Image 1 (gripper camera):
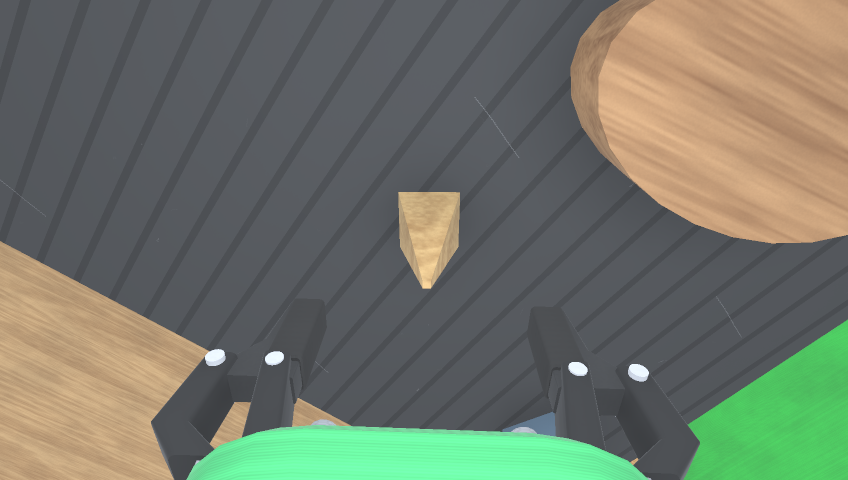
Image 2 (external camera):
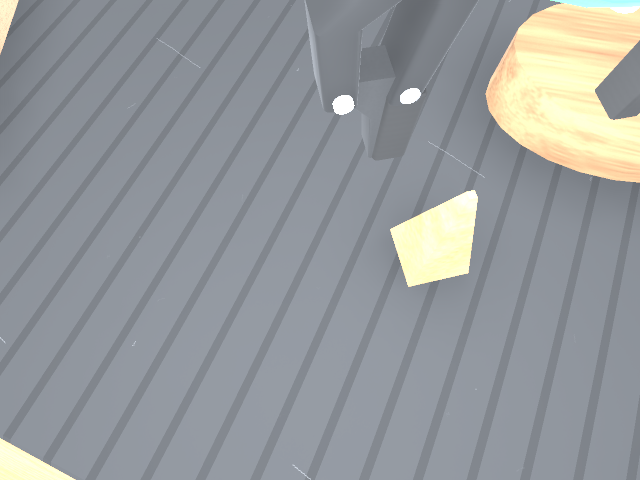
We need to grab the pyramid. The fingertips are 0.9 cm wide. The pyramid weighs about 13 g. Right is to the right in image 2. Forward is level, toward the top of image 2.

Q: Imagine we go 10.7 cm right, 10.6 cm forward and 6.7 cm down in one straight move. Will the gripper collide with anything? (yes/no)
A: yes
